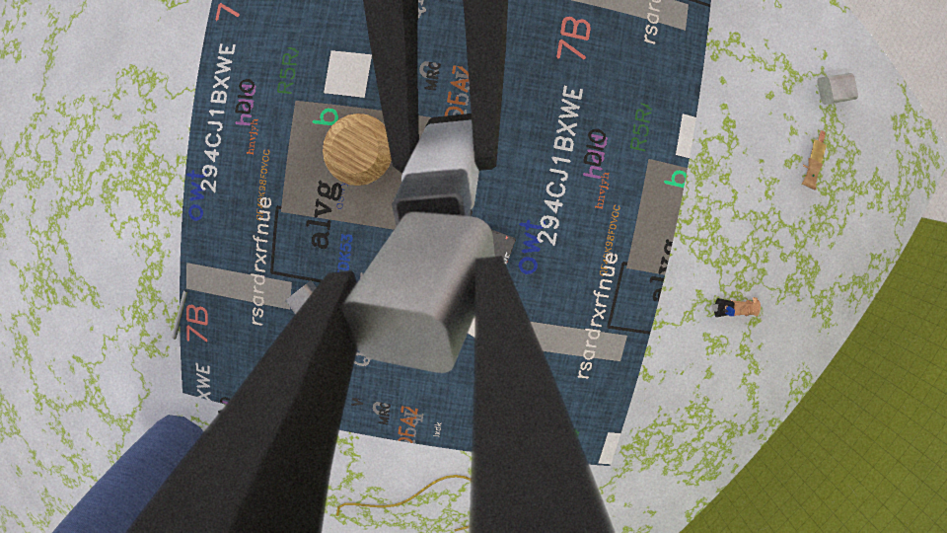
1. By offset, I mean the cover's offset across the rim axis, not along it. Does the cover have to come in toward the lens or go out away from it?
in

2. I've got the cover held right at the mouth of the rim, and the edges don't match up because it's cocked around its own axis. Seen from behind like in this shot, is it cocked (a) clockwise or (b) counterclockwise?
a

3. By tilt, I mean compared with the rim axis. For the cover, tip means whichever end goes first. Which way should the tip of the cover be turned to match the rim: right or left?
Left

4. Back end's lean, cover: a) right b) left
b

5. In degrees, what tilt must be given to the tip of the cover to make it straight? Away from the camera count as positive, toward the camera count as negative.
+11°

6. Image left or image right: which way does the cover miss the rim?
Image right

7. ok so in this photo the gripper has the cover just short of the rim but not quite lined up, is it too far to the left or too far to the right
too far to the right
